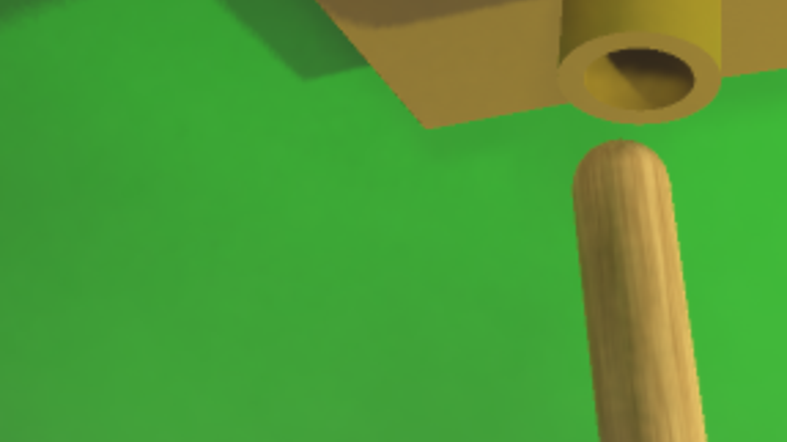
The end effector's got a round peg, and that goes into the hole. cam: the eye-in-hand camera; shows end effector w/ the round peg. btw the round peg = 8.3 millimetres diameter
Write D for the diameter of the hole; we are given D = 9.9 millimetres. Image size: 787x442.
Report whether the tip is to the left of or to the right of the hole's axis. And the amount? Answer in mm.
left, 2 mm
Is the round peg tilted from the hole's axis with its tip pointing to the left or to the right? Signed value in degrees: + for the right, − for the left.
-7
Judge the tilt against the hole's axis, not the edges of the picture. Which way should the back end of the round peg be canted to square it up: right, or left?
It should be canted left.
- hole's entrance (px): (639, 80)
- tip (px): (616, 147)
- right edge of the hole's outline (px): (694, 81)
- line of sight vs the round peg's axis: 58°
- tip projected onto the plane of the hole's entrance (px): (618, 77)
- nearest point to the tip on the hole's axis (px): (637, 150)
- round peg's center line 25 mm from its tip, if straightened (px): (609, 422)
